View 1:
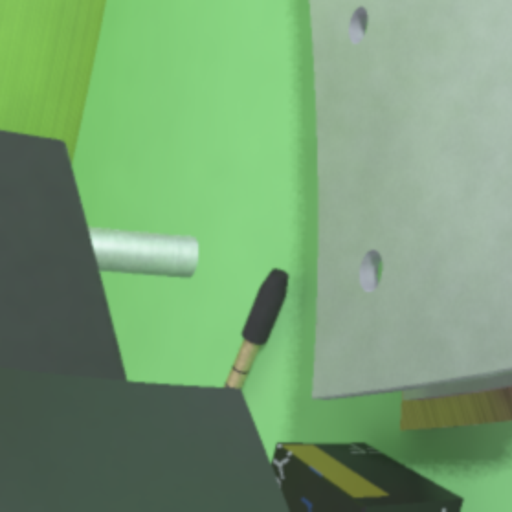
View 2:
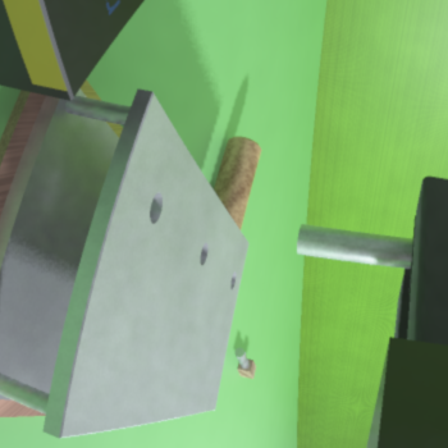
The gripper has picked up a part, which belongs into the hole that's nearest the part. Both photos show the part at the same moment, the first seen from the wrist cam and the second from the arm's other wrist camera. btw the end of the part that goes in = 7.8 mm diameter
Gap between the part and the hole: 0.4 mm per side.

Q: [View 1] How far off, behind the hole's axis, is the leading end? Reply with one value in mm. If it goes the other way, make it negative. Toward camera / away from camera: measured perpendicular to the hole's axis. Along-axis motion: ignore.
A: -0.4
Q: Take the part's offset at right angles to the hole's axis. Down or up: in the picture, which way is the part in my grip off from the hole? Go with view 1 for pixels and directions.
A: down
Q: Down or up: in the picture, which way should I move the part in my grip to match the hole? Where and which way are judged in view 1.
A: up
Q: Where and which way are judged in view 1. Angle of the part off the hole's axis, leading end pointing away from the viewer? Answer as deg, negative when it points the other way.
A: -1
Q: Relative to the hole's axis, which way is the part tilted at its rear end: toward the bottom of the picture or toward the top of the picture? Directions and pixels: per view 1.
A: Down
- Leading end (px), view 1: (191, 257)
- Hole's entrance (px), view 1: (370, 270)
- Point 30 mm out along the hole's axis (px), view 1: (241, 257)
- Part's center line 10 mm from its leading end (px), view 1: (140, 253)
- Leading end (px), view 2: (299, 238)
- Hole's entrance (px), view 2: (156, 208)
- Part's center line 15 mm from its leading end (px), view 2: (357, 247)
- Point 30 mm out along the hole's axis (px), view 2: (261, 231)
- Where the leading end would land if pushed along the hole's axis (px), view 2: (155, 207)
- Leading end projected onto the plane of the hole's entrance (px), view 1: (371, 275)
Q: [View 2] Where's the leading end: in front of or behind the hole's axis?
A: In front
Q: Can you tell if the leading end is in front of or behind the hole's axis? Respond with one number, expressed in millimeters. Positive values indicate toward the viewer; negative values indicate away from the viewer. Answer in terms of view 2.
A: +1.1
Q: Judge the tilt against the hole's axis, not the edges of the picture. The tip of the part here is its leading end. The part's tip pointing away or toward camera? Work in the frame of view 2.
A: away
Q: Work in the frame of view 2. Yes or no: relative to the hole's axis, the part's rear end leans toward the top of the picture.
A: Yes
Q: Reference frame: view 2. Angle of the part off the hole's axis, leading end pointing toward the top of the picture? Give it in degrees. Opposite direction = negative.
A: -2
